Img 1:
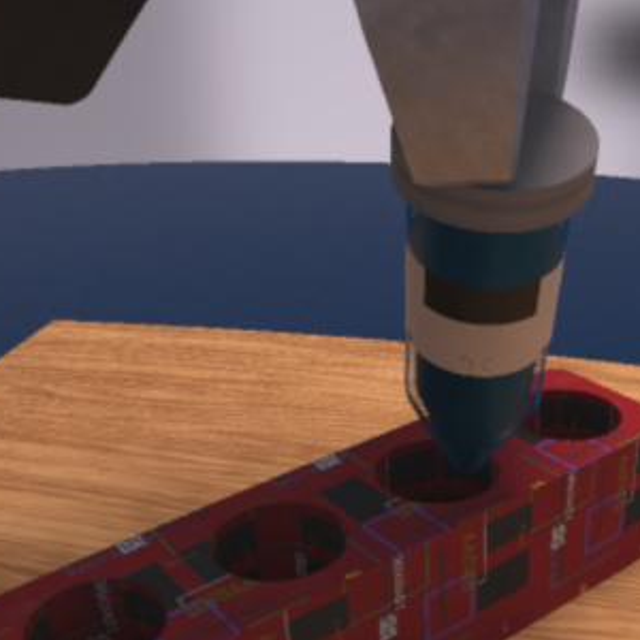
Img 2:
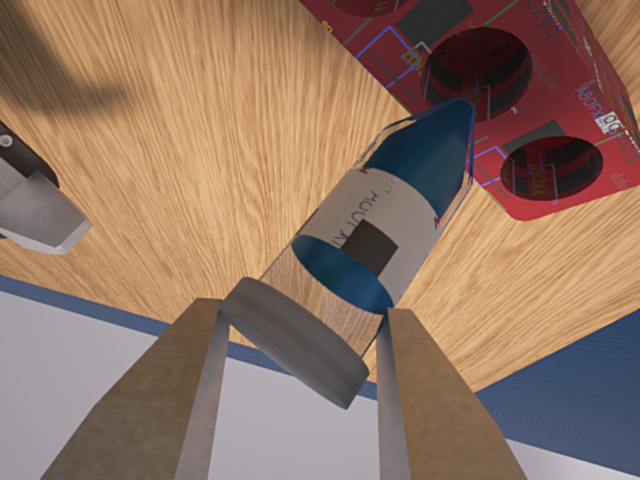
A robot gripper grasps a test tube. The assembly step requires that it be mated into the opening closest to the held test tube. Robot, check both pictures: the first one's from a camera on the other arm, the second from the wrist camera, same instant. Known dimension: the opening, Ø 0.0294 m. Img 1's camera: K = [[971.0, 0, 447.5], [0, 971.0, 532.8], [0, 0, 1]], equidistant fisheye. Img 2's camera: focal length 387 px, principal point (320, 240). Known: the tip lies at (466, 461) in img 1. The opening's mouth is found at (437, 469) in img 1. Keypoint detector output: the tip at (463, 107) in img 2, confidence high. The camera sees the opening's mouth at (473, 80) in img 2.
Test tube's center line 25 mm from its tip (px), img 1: (472, 386)
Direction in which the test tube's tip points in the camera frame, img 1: [-0.04, 0.56, 0.83]
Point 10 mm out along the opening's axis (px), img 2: (472, 101)
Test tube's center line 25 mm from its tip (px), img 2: (422, 163)
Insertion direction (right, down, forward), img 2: [0.25, -0.80, 0.54]
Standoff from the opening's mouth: 3 mm
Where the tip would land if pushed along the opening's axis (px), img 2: (463, 100)
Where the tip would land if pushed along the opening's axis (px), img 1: (466, 473)

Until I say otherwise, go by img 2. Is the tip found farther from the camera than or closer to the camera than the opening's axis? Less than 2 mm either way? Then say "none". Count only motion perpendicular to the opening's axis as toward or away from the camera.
Farther

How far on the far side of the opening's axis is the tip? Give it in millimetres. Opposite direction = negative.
+7

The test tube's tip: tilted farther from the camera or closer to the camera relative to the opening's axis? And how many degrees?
1 degree closer

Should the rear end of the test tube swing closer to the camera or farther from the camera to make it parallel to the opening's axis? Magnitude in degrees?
1 degree closer

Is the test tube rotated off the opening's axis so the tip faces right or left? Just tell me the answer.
Right

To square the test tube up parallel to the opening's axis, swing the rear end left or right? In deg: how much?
22 degrees right

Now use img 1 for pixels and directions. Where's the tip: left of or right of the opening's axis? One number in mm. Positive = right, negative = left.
+7

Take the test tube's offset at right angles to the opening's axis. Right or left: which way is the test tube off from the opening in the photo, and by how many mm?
Right, 7 mm

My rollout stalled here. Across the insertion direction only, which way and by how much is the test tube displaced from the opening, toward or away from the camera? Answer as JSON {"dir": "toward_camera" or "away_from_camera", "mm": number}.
{"dir": "toward_camera", "mm": 2}
